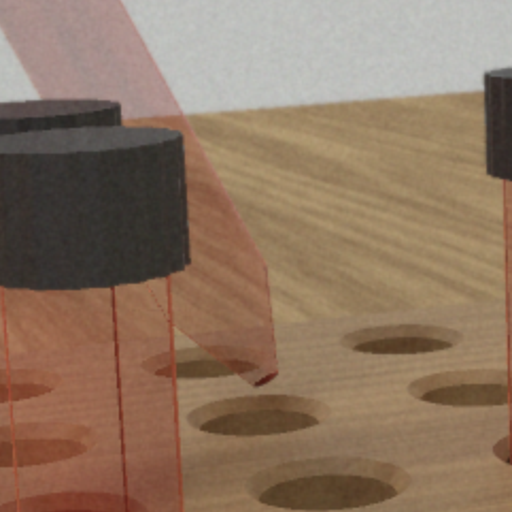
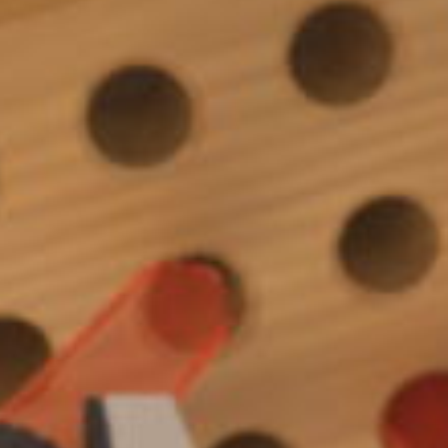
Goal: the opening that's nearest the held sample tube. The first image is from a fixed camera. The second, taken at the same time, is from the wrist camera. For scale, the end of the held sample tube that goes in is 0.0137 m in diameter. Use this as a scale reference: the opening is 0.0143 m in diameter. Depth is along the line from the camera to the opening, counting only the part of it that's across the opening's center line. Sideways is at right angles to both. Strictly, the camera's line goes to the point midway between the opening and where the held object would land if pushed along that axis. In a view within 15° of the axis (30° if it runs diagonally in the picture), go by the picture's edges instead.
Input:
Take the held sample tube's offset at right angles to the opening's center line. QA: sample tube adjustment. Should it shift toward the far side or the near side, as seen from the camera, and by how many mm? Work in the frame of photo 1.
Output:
Near side, 5.3 mm
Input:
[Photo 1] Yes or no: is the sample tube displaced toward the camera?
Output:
No
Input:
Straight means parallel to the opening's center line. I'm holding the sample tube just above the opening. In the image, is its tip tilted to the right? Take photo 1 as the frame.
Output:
Yes
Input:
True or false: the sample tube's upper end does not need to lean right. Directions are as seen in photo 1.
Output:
false
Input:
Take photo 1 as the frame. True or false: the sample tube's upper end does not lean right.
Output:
true
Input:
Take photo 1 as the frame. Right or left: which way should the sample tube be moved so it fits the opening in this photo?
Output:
left
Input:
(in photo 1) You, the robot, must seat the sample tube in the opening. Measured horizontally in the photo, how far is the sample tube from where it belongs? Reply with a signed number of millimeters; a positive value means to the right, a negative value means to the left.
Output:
+1.0 mm
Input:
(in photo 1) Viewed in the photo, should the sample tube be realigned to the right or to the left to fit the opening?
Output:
Left
